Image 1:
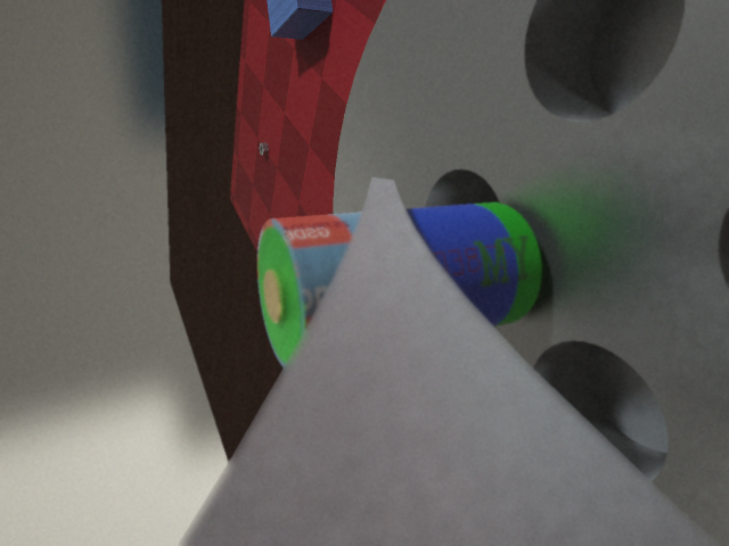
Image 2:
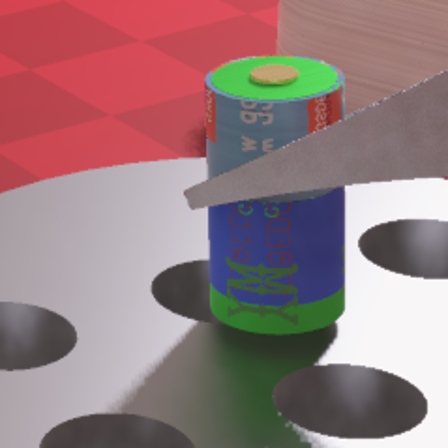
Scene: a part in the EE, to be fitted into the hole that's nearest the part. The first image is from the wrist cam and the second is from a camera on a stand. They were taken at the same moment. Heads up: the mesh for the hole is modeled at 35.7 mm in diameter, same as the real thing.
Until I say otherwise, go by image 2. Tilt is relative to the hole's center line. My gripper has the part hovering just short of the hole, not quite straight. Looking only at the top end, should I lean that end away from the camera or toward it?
Toward the camera.

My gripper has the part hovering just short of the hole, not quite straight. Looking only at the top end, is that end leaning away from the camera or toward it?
Away from the camera.

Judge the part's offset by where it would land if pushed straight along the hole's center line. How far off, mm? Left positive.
-13.9 mm

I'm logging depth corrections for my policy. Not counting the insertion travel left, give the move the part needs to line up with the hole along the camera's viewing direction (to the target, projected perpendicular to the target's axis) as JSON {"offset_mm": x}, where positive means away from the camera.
{"offset_mm": 12.1}

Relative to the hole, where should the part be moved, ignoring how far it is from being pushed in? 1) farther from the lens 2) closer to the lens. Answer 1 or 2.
1

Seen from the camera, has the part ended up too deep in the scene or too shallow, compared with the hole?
Too shallow

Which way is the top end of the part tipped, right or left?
It's tipped left.
